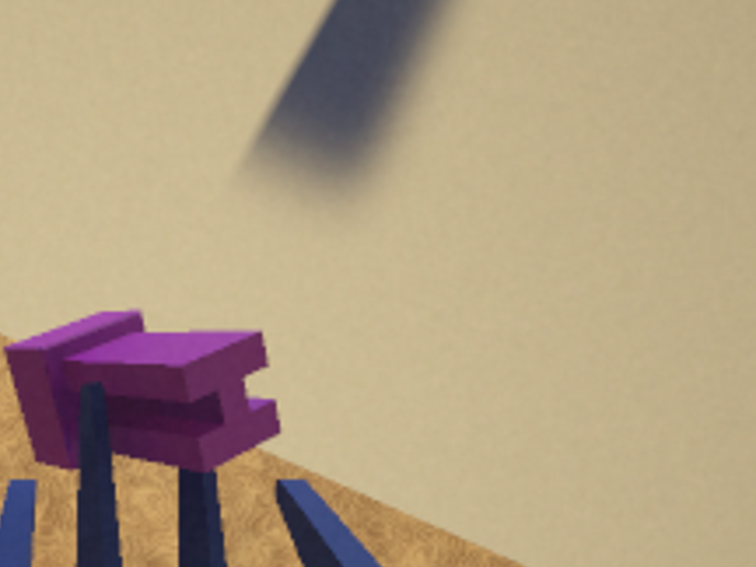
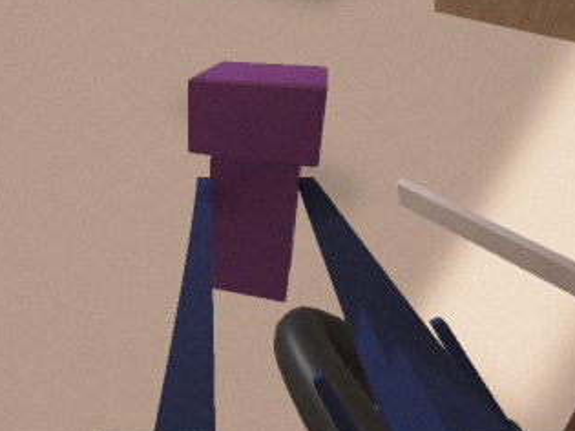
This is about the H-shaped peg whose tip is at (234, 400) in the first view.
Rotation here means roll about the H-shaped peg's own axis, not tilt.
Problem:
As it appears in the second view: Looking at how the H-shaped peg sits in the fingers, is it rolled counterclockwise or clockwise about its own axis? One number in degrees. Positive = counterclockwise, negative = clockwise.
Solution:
-16
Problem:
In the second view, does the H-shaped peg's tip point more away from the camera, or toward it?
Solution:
away
